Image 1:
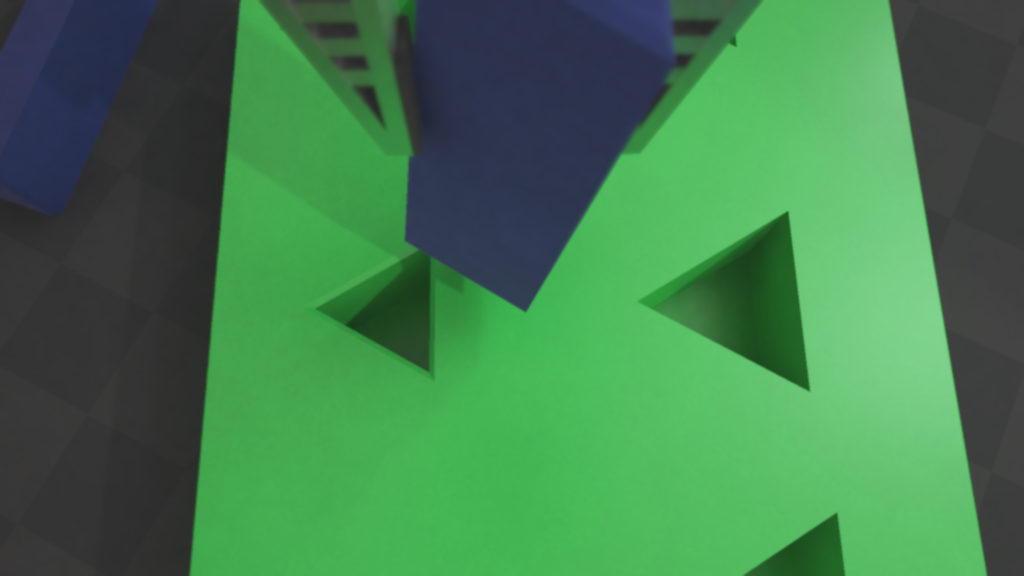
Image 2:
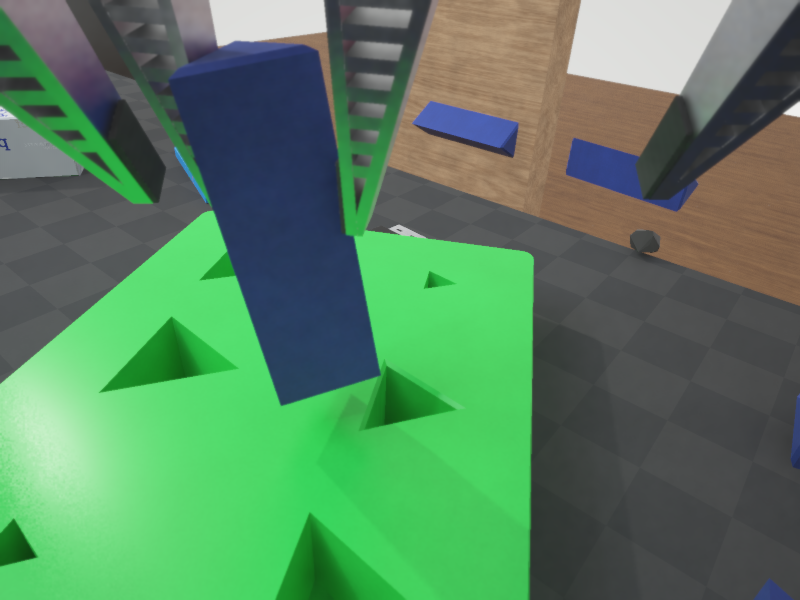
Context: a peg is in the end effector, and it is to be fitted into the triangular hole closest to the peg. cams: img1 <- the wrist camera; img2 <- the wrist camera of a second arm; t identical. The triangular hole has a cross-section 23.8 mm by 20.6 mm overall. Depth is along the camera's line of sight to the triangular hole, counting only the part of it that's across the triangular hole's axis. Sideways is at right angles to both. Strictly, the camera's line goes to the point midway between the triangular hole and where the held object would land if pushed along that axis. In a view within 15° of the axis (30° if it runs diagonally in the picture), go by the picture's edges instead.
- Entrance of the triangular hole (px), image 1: (390, 305)
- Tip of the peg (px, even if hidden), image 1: (484, 247)
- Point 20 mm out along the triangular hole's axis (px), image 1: (369, 274)
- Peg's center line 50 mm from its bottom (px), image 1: (540, 76)
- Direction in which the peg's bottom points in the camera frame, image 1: [-0.15, 0.31, 0.94]
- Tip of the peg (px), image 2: (326, 375)
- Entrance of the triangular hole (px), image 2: (403, 397)
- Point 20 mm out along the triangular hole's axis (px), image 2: (406, 333)
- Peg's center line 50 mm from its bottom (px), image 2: (272, 173)
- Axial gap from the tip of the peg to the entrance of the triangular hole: 10 mm
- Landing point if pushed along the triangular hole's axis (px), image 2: (328, 405)
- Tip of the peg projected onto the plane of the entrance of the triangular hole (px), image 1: (486, 264)

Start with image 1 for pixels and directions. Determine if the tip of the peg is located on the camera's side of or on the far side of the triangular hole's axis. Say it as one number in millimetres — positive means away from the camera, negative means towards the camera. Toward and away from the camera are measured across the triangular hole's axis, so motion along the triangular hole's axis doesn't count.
1

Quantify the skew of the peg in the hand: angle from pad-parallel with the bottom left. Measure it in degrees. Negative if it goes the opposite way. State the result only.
9

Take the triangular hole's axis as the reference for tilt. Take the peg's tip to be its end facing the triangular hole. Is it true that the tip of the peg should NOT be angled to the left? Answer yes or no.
yes

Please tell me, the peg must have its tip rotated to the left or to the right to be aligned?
To the right.
